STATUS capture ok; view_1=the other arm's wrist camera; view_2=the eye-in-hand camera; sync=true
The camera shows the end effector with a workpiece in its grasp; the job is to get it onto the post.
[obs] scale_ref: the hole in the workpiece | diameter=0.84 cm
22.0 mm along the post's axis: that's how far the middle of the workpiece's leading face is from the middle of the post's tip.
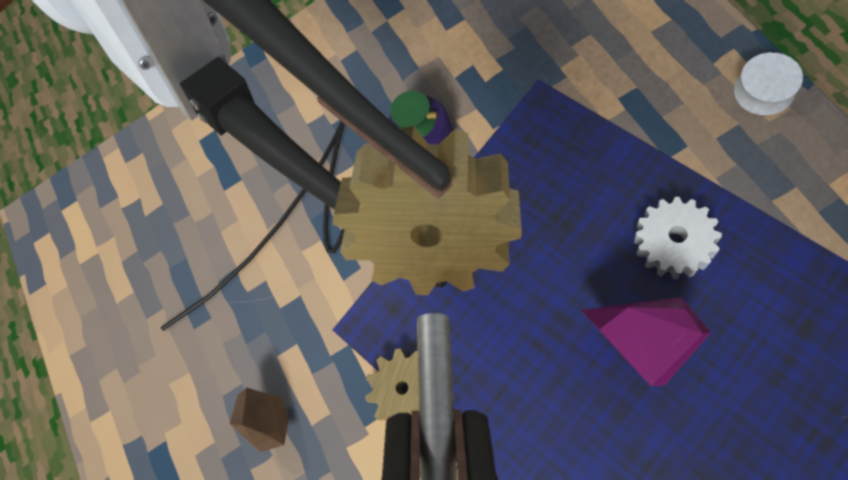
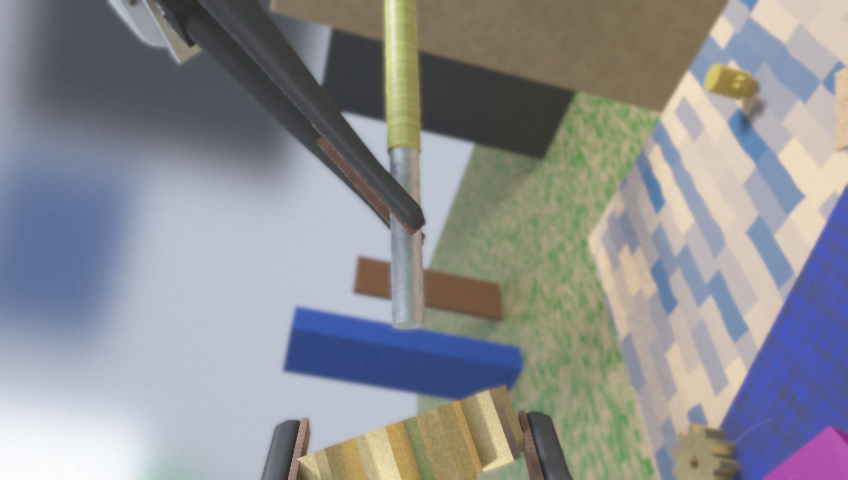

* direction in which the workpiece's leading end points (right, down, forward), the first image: [-0.05, 0.72, -0.69]
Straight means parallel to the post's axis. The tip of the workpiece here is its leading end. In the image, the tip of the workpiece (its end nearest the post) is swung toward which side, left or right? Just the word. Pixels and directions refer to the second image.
left
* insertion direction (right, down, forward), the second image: [-0.03, -0.93, 0.36]
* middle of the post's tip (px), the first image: (433, 318)
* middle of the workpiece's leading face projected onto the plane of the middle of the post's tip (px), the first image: (429, 316)
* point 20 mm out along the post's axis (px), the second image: (410, 412)
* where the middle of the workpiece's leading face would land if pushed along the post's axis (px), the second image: (401, 324)
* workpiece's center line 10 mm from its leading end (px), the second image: (417, 466)
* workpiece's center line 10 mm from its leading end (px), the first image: (428, 209)
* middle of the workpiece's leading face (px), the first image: (426, 235)
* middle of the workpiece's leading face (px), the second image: (403, 421)
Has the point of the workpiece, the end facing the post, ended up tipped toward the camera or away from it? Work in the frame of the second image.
Toward the camera
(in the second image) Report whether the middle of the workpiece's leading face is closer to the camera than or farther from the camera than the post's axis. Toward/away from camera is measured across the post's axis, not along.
closer
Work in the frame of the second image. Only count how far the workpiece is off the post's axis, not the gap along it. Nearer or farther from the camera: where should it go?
farther
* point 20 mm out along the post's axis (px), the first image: (430, 245)
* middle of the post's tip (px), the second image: (408, 325)
